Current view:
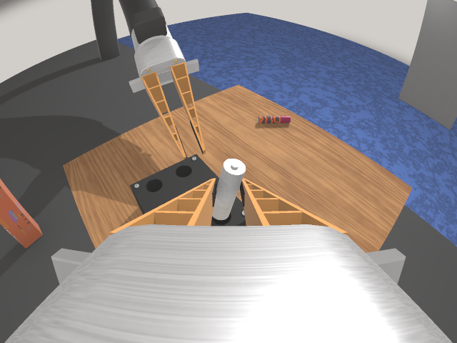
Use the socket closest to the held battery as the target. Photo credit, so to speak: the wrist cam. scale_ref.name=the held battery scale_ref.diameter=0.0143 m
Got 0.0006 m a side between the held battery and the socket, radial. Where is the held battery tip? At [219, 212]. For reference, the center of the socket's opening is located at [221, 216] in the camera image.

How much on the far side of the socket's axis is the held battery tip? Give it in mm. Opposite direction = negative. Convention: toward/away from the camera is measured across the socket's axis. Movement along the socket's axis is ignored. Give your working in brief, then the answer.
Tip at [219, 212], socket at [221, 216]
Gap along the axis ≈ 5.2 mm
Pushed straight in, it lands at [220, 216]
Its miss has a component of 0.1 px to the far side
Scale that way ≈ 1.07 px/mm
Offset = 0.1 / 1.07 = 0.1 mm
Final answer: 0.1
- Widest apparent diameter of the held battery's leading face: 19 px
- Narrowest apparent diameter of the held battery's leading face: 15 px
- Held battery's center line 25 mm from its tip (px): [226, 192]
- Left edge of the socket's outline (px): [211, 216]
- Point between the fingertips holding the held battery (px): [228, 184]
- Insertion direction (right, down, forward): [0.00, 0.70, 0.71]
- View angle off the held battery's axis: 36 degrees
